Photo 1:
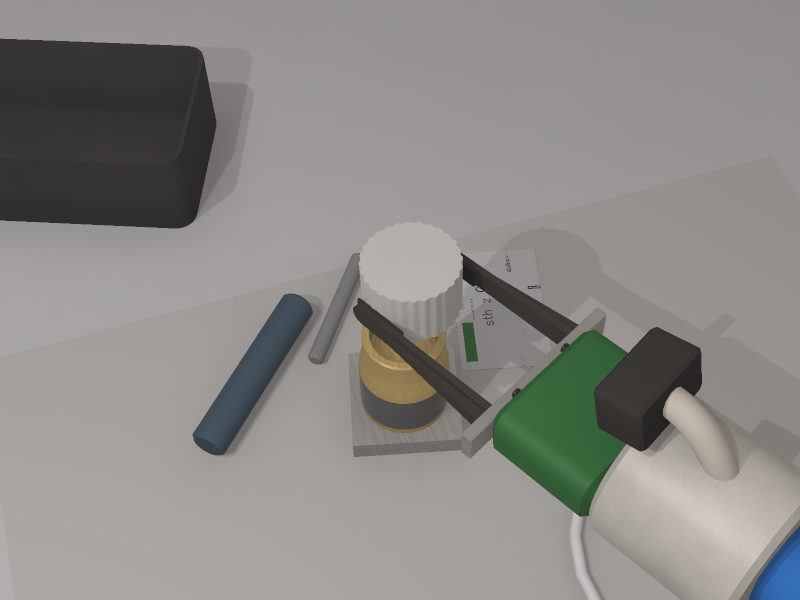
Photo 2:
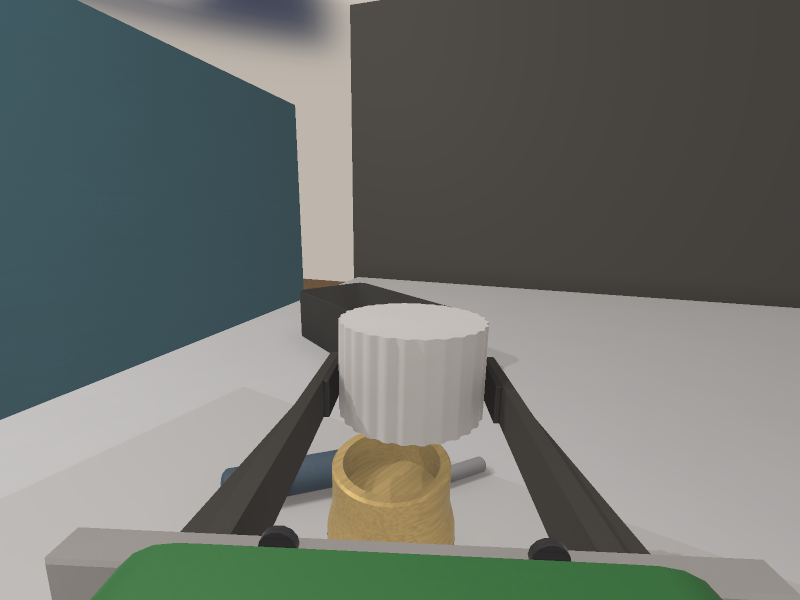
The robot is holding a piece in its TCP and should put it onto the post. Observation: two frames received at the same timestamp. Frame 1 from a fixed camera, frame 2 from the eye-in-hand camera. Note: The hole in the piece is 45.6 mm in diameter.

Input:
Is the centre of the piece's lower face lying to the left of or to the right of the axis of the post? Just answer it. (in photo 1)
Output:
Right

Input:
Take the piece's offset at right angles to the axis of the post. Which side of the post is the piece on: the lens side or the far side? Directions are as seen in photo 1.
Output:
the far side

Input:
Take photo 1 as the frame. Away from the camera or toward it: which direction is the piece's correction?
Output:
Toward the camera.

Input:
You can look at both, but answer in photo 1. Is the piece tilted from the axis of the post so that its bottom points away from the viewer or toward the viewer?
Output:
Toward

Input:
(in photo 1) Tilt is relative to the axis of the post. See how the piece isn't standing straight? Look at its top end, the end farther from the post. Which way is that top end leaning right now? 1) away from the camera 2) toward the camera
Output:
1

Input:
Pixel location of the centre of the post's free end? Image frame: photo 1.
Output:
[403, 333]

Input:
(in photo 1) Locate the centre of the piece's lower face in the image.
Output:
[412, 301]

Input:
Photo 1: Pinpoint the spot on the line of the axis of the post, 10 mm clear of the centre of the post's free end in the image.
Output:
[403, 322]

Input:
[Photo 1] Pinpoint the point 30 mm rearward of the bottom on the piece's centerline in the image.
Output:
[410, 263]

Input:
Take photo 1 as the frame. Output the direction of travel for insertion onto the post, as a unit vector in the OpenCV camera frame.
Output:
[0.01, 0.58, 0.81]

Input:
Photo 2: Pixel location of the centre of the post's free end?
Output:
[391, 459]

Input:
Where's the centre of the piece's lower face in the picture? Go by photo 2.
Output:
[410, 405]

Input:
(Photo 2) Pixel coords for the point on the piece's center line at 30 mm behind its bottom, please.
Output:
[413, 323]

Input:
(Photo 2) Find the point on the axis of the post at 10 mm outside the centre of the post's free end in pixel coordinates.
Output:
[392, 435]

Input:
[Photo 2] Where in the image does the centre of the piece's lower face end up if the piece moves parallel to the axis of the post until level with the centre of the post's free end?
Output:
[409, 460]

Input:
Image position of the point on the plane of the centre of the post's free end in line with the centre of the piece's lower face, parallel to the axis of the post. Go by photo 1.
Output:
[412, 326]

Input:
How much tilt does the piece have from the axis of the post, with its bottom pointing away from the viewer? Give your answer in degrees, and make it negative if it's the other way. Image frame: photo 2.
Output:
-2
